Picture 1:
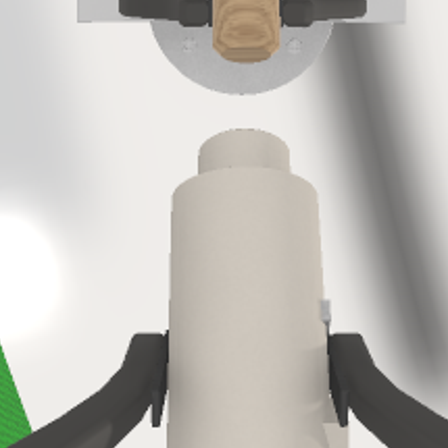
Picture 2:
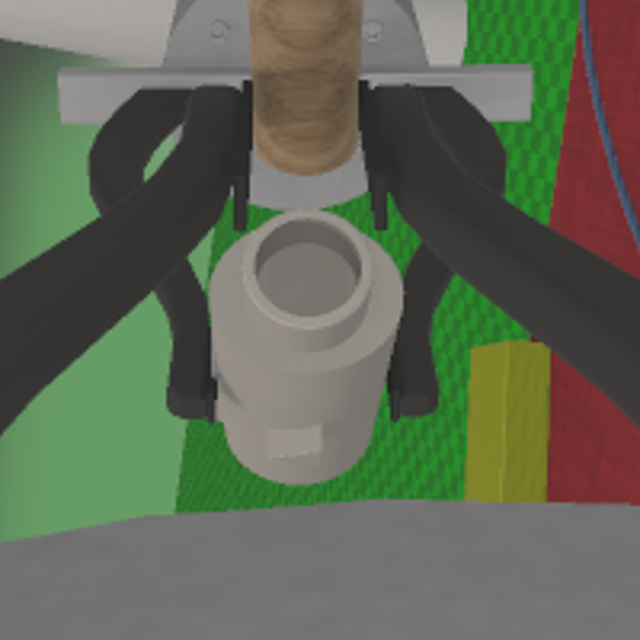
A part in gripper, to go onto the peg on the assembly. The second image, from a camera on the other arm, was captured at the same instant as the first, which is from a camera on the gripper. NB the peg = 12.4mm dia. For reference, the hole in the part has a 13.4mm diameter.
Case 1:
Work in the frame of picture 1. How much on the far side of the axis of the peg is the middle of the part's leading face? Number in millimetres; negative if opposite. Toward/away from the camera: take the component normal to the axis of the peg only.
2.6
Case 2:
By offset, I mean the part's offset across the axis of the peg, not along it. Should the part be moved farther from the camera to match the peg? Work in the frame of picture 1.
No
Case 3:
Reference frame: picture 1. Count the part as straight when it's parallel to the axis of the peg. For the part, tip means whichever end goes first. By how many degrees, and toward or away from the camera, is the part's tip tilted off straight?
20 degrees, away from the camera.
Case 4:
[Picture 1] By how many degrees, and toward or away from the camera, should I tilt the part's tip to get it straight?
20 degrees, toward the camera.
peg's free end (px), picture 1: (246, 55)
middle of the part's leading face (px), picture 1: (244, 153)
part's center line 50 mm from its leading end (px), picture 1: (249, 422)
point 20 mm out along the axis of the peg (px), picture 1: (246, 161)
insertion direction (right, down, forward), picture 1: [0.00, -0.99, 0.15]
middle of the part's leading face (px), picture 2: (308, 266)
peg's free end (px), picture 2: (305, 148)
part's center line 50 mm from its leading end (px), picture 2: (301, 383)
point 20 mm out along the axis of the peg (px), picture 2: (304, 262)
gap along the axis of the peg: 18.0 mm
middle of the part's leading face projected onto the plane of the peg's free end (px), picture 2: (308, 164)
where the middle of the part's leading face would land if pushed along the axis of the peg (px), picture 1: (244, 59)
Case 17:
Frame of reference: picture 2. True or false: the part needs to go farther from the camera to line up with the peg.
True
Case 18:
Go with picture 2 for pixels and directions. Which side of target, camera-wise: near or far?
Near.
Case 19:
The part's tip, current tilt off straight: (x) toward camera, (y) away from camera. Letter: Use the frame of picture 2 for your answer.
x
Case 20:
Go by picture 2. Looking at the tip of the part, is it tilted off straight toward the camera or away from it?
Toward
